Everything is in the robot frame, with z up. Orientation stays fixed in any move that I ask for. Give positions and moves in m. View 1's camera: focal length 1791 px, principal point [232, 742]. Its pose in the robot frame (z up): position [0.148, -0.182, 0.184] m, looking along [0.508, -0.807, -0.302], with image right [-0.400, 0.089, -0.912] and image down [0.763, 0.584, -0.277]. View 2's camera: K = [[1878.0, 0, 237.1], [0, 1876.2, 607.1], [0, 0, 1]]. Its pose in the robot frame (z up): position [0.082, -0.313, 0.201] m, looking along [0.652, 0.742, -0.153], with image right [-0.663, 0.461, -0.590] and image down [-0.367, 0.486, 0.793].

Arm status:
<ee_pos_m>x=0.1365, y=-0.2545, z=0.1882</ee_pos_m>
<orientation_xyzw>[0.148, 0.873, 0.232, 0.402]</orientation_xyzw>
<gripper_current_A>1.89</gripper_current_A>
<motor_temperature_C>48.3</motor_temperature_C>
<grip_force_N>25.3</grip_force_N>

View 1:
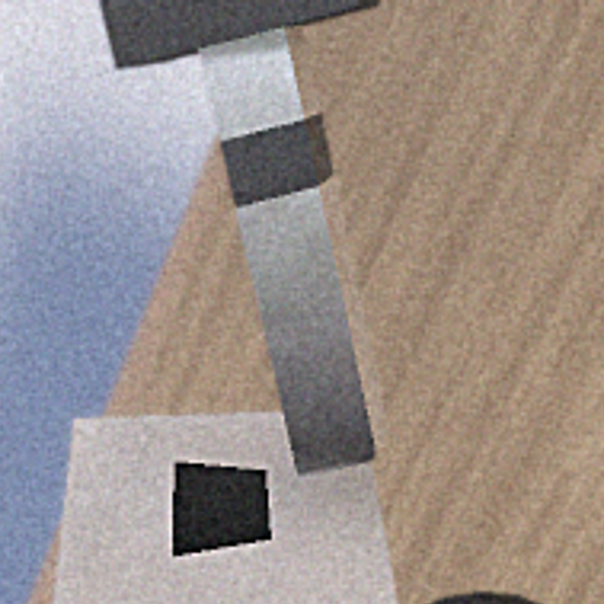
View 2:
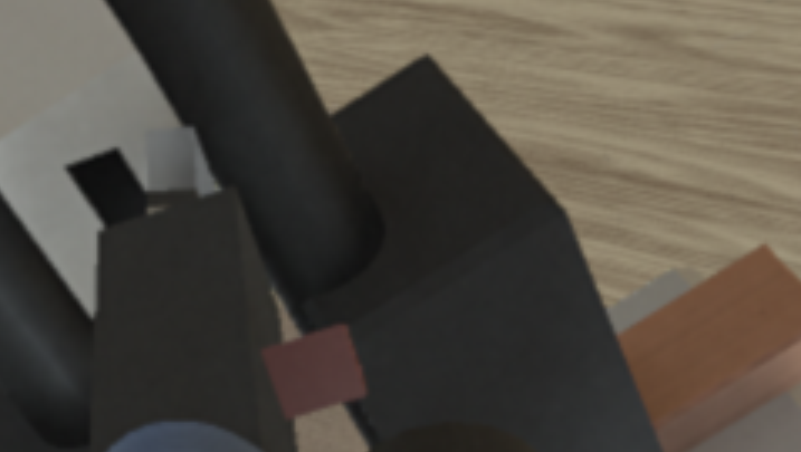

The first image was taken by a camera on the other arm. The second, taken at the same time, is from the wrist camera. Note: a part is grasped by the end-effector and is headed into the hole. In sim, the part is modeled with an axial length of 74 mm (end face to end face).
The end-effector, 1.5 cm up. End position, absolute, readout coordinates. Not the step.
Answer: x=0.1365, y=-0.2545, z=0.2032
